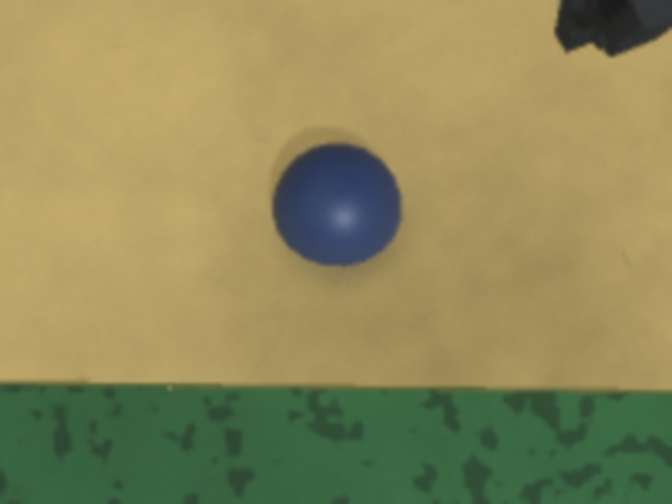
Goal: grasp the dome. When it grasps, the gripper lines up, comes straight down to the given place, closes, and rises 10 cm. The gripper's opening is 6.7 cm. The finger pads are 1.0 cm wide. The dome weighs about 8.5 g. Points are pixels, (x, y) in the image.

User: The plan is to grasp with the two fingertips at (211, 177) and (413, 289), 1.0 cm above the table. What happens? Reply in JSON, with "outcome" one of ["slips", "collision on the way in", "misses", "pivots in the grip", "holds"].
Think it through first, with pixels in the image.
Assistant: Way in: clear.
The fingers overlap it by 0.5 cm from their tips.
They meet a corner or a slope.
That's too steep for friction to hold.
Answer: {"outcome": "slips"}
